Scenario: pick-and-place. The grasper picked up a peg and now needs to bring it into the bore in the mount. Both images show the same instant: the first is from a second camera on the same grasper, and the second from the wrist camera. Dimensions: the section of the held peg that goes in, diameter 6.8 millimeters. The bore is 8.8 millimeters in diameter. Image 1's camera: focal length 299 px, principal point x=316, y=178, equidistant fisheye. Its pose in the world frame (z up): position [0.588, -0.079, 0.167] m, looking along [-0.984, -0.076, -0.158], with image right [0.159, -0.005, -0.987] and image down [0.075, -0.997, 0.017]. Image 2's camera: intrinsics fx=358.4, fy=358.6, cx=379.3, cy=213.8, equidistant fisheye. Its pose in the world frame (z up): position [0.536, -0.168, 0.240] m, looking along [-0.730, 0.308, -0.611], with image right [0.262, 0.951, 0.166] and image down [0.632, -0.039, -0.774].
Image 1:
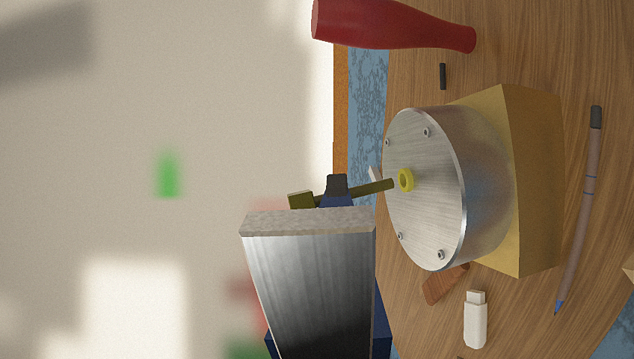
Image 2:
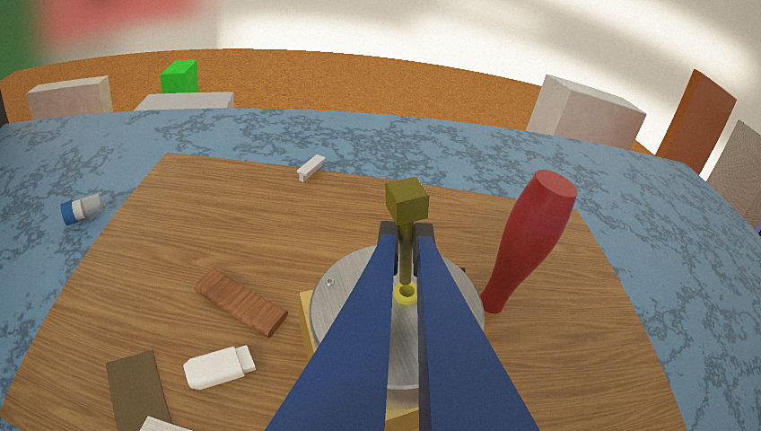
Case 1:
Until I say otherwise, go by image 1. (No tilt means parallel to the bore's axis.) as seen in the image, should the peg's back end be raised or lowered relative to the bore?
it should be raised.
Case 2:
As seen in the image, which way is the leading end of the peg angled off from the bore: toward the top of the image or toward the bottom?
top
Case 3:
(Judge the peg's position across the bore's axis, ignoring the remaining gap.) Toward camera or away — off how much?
2.9 mm away from the camera.
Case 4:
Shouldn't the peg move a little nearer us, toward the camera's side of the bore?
Yes
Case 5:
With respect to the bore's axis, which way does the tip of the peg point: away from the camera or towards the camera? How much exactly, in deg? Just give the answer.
Towards, 2 degrees
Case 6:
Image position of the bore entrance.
x=402, y=180
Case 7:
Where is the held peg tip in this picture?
x=392, y=183
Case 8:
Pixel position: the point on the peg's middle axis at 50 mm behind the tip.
x=312, y=202
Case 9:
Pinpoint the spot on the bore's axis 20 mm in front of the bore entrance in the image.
x=372, y=186
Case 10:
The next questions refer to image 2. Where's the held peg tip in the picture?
x=405, y=280
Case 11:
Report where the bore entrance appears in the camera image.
x=407, y=290
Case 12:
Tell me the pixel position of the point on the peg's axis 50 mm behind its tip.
x=406, y=211
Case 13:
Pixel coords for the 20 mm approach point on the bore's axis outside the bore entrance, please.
x=410, y=267
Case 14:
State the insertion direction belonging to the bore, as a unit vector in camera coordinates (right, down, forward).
[-0.03, 0.76, 0.65]
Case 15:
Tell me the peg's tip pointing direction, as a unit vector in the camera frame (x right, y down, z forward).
[0.04, 0.76, 0.65]
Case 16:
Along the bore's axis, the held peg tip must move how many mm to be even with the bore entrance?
6.2 mm
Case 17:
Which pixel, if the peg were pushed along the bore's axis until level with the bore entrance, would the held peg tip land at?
x=404, y=287
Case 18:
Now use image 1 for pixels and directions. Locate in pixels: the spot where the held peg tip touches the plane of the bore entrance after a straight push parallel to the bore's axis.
x=401, y=181
